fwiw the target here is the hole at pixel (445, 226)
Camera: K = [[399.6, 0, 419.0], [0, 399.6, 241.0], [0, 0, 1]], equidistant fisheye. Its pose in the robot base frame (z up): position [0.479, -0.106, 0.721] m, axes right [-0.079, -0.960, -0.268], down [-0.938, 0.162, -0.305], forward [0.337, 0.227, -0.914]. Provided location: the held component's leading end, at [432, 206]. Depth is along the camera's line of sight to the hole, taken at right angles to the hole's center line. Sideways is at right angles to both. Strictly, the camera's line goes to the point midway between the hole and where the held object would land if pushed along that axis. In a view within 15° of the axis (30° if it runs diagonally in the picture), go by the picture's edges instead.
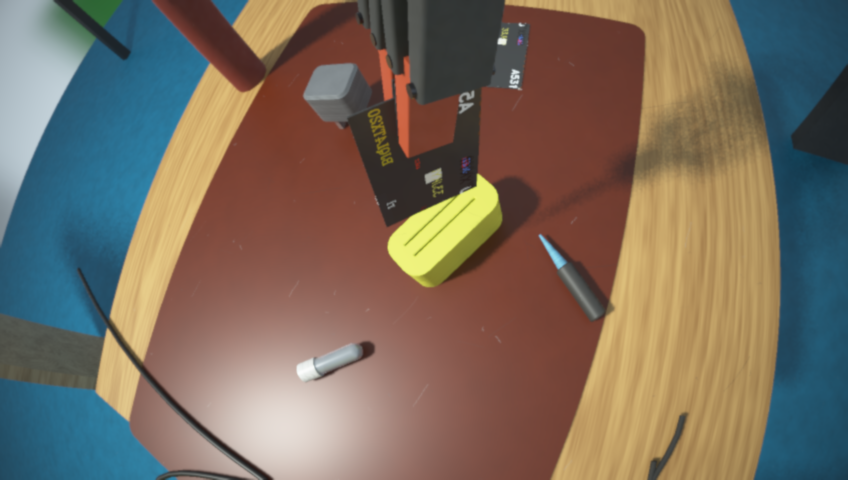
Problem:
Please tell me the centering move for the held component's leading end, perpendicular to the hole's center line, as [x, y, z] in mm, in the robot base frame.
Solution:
[5.5, 2.3, 0.0]
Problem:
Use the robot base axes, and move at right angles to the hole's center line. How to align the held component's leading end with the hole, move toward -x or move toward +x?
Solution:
+x
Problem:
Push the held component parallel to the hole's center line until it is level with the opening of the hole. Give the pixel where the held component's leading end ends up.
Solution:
[449, 233]
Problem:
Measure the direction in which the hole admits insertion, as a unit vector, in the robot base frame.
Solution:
[0.00, 0.00, -1.00]
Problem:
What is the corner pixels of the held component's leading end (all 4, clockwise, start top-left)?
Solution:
[388, 225], [473, 186], [474, 187], [389, 226]
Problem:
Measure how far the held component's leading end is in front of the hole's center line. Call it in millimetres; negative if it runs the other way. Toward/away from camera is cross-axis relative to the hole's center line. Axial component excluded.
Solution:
5.9
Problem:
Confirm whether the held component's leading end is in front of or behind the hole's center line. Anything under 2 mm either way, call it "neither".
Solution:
in front
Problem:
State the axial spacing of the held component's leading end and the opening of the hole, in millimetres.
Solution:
45.7 mm
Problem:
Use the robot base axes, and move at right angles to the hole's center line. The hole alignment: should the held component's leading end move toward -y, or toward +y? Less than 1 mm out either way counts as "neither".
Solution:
+y
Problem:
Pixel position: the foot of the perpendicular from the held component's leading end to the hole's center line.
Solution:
[427, 197]
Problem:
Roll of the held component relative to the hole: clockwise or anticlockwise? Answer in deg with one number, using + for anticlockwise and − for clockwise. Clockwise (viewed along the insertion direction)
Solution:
-15
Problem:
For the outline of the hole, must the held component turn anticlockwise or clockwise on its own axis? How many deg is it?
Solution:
anticlockwise, 15°
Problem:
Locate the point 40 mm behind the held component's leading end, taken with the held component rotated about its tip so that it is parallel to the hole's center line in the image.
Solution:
[411, 171]
